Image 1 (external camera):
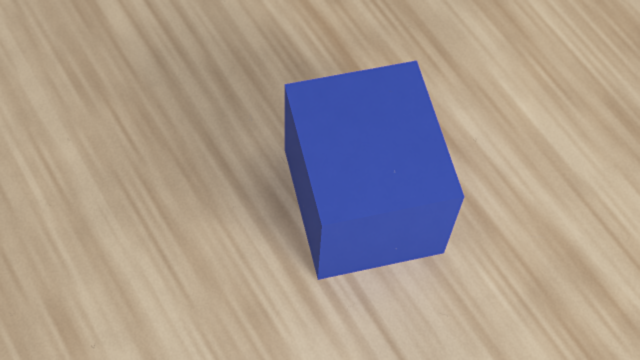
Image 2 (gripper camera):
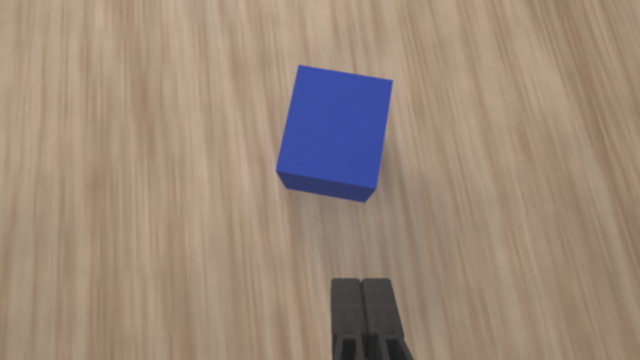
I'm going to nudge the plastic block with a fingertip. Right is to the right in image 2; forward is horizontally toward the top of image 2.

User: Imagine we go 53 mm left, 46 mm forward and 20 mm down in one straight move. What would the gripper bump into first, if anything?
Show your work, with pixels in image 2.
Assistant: Path of the gripper's tip: [360, 292] to [227, 173]
Height above the table: 65 mm to 45 mm
Nothing is in the way.
Answer: Nothing
